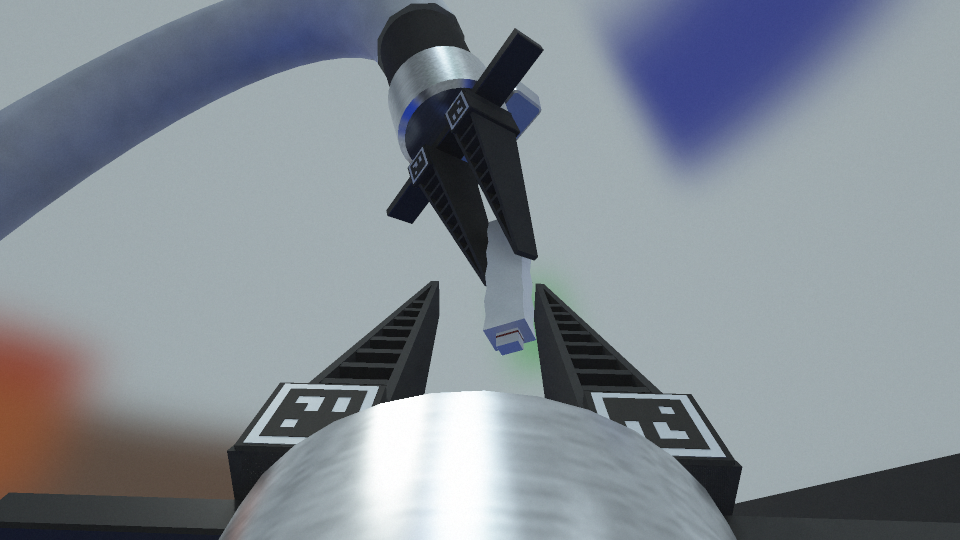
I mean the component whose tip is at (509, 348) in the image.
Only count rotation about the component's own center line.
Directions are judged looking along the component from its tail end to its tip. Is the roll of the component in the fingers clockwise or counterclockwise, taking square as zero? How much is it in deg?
31 degrees counterclockwise
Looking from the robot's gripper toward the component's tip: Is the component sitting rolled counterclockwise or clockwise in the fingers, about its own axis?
Counterclockwise
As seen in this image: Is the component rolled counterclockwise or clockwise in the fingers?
Clockwise
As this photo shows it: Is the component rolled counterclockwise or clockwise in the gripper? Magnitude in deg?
31 degrees clockwise
